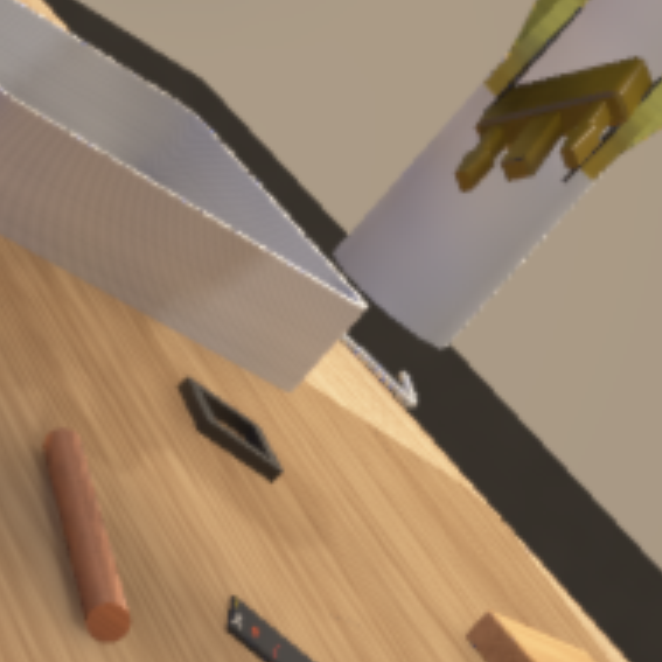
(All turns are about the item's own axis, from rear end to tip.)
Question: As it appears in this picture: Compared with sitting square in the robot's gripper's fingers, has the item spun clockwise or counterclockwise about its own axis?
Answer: clockwise
